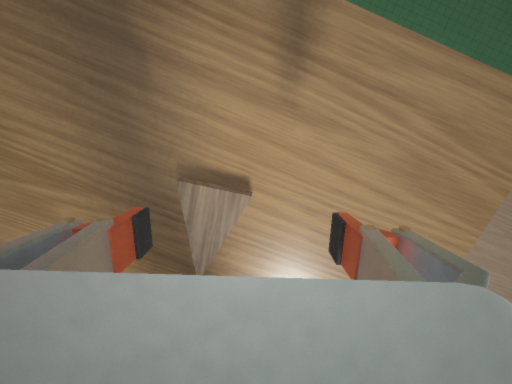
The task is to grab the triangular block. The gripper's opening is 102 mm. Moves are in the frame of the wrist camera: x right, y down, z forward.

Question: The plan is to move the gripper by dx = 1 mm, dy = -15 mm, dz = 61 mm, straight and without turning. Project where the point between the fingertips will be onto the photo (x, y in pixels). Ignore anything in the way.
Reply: [246, 199]

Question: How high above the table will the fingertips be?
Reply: 31 mm

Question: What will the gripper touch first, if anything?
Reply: Nothing
